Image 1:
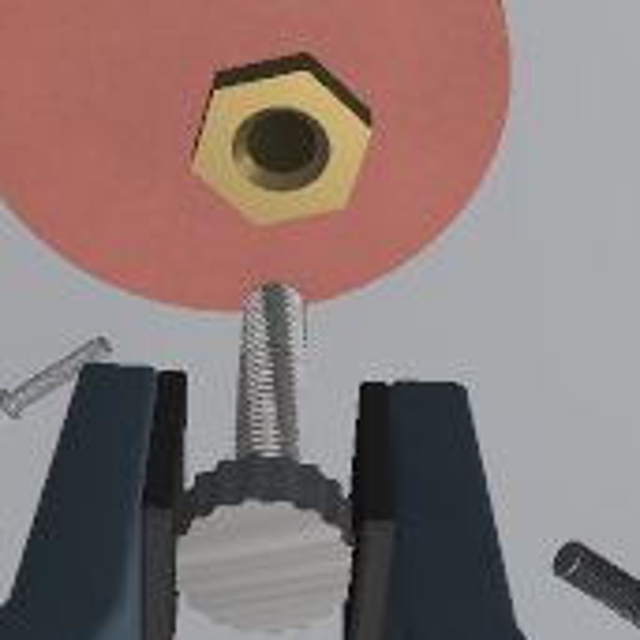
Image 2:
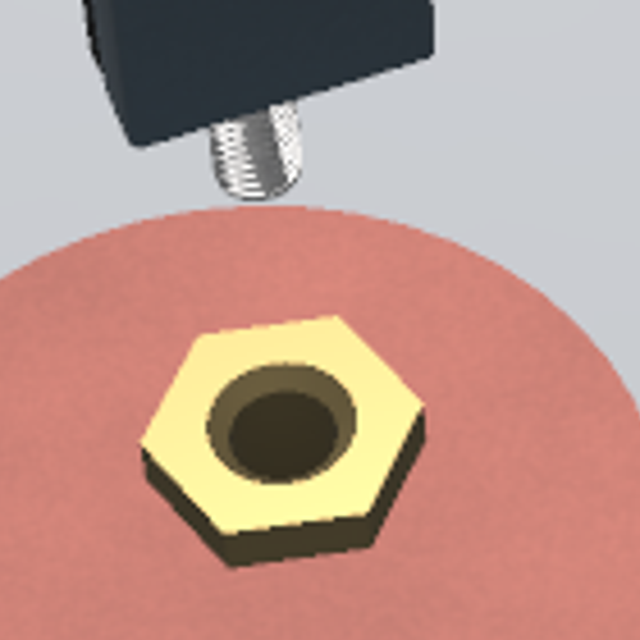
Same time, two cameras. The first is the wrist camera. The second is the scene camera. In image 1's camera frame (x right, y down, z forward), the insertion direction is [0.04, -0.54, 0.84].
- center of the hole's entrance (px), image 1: [280, 149]

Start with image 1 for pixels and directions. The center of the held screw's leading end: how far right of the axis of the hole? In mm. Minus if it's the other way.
+0.1
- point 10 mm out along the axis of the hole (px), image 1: [278, 199]
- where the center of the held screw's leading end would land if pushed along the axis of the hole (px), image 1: [281, 154]
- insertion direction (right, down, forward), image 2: [-0.01, 0.65, 0.76]

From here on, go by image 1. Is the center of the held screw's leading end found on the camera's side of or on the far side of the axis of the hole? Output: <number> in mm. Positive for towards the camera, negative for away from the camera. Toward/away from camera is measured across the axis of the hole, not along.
-0.6
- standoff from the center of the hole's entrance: 28.0 mm
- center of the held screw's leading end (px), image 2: [258, 168]
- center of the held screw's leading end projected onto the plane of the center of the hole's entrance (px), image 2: [289, 419]
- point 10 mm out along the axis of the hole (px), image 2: [271, 336]
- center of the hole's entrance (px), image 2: [282, 423]
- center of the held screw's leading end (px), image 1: [275, 307]

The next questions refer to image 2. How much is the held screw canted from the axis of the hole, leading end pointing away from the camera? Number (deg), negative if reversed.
0

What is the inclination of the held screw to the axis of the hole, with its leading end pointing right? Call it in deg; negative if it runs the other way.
0
